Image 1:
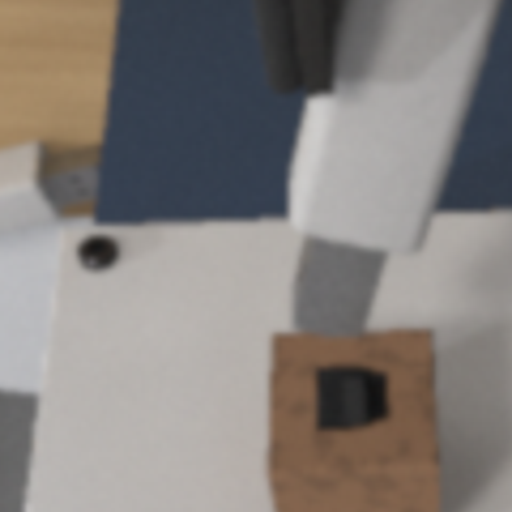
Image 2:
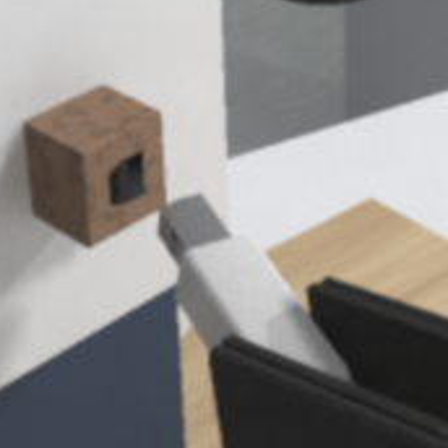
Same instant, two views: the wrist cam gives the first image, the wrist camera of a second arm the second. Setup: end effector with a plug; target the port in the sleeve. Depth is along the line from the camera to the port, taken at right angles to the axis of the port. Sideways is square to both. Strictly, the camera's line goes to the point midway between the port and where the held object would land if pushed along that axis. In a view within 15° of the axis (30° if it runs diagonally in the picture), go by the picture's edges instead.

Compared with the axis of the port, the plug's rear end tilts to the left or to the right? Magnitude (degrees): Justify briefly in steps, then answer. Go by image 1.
Tip at [327, 313]
30 mm back along its center line: [403, 38]
If it were straight, that would be at [299, 77]
The difference has a component of 109.4 px to the right
At about 11.82 px/mm, that's 109.4 / 11.82 = 9.3 mm
Its rear end leans asin(9.3 / 30) = 18° that way, so its tip points to the left
Final answer: 18° right

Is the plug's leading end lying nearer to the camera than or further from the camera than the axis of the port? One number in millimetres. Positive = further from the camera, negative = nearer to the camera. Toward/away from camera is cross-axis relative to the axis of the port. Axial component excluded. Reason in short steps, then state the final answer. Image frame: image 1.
Image 1: tip at [327, 313], port at [352, 396]
Image 2: tip at [177, 215], port at [126, 181]
Let g be the gap along the axis, d the offset away from image 1's camera, and s the offset to the right in image 1
s ≈ -1.7 mm
In image 1 it looks 8.6 mm out along the axis: 0.6 g + 0.8 d + 0.01 s = 8.6
In image 2 it looks 0.9 mm across the axis (down is positive): 0.66 d + 0.75 s = 0.9
Solving: g = 10.0 mm, d = 3.3 mm
Final answer: +3.3

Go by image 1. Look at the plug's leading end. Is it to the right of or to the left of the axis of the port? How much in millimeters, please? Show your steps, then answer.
Tip at [327, 313], port at [352, 396]
Gap along the axis ≈ 10.0 mm
Pushed straight in, it lands at [334, 374]
Its miss has a component of 15.5 px to the left
Scale that way ≈ 9.33 px/mm
Offset = 15.5 / 9.33 = 1.7 mm
Final answer: 1.7 mm left

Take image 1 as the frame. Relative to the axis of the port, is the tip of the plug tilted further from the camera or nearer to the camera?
Nearer
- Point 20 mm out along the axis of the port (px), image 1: [339, 269]
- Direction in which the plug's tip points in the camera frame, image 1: [-0.27, 0.66, 0.70]
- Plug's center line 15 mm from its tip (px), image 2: [221, 279]
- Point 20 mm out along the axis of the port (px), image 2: [212, 227]
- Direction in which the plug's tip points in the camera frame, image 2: [-0.39, -0.55, 0.74]
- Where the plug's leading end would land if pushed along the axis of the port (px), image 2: [136, 192]
